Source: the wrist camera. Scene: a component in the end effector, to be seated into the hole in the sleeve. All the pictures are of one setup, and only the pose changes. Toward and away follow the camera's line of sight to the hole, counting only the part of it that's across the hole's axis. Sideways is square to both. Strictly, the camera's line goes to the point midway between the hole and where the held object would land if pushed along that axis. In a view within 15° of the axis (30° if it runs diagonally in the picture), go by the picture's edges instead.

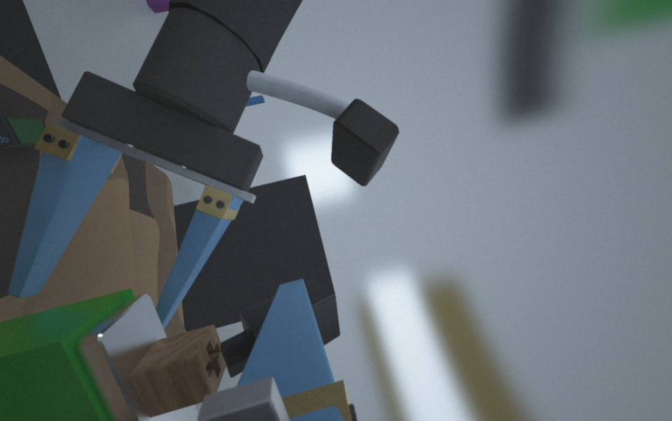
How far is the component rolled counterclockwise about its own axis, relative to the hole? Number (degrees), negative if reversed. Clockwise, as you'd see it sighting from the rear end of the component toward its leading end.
6.7

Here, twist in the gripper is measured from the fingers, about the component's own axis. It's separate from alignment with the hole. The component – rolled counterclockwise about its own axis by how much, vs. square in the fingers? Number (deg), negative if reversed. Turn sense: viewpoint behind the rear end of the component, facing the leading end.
1.6

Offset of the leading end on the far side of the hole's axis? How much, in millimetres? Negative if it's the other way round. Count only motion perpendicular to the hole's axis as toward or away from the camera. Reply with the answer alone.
-2.1
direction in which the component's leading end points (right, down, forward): [-0.80, 0.25, -0.54]

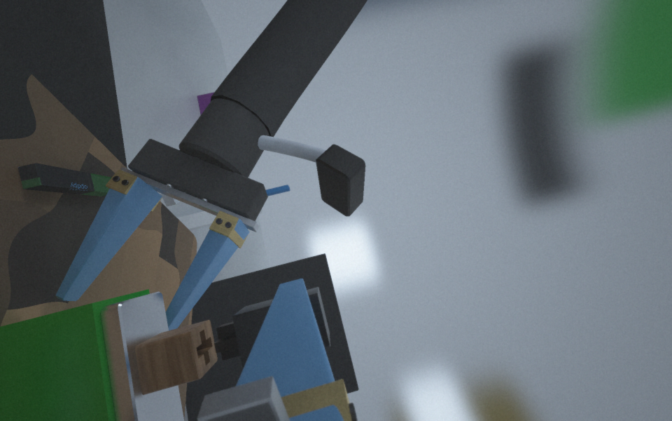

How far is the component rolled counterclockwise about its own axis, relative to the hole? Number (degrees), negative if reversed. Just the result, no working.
0.0

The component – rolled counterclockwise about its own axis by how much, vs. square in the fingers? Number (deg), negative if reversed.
-25.4

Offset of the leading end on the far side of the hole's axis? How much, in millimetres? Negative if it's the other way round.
-0.1
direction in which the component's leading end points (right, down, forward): [-0.97, 0.24, -0.07]

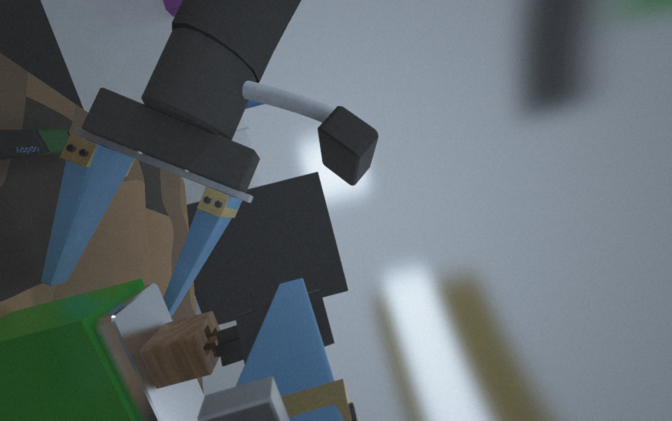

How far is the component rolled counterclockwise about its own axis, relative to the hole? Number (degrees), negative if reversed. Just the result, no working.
-24.6

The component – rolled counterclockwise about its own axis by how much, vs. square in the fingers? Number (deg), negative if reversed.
-31.3

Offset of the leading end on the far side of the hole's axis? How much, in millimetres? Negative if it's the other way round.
-3.3
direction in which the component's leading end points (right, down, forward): [-0.95, 0.24, -0.19]

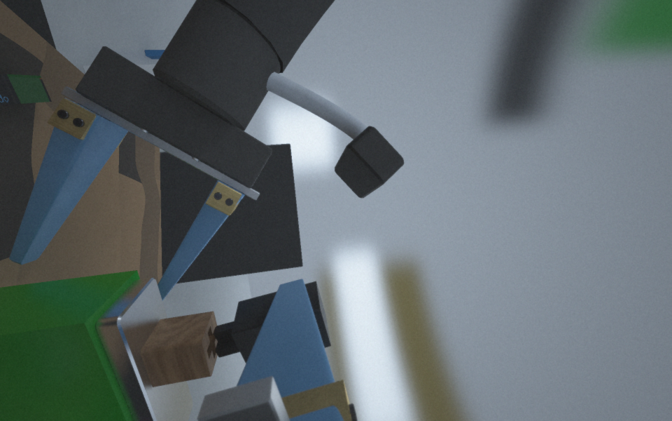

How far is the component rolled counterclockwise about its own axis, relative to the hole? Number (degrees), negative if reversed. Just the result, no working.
5.4

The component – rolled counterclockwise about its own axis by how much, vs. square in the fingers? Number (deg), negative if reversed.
6.4

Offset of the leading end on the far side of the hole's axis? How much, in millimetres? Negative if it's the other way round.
0.0
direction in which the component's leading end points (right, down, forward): [-0.97, 0.24, -0.07]

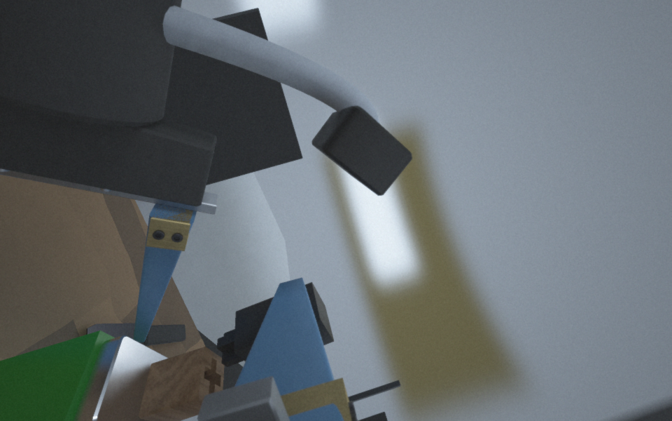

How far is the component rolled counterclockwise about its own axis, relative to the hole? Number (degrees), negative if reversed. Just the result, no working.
-4.9

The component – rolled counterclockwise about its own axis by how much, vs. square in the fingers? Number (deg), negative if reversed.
20.5

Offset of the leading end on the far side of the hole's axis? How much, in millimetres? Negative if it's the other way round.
5.2
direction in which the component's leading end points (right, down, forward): [-0.94, 0.35, -0.03]

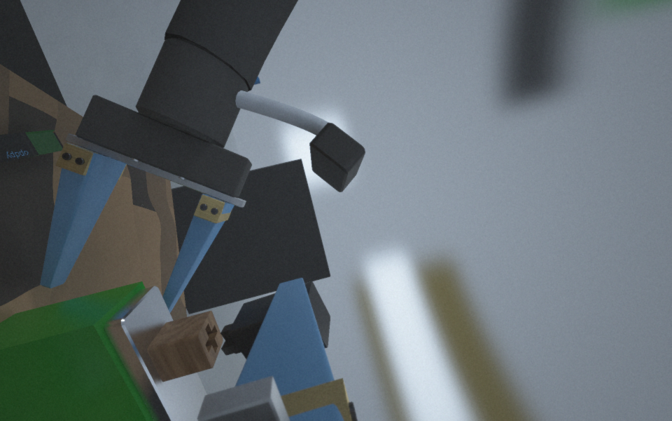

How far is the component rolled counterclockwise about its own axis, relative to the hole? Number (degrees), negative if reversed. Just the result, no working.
2.8

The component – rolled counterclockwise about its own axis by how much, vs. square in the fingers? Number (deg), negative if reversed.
1.0

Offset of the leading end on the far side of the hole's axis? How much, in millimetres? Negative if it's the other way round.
-3.7
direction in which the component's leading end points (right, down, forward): [-0.92, 0.34, 0.17]

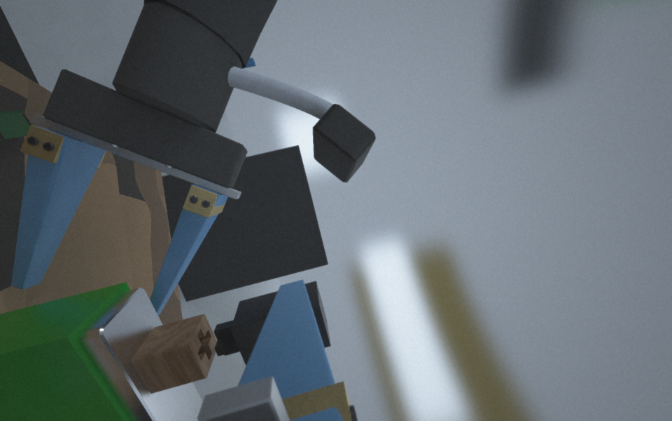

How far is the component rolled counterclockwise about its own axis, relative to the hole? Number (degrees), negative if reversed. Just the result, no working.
0.0

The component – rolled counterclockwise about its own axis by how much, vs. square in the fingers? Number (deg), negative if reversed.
0.0

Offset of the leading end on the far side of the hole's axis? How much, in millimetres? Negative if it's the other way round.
0.0
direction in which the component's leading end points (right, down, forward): [-0.97, 0.24, -0.07]
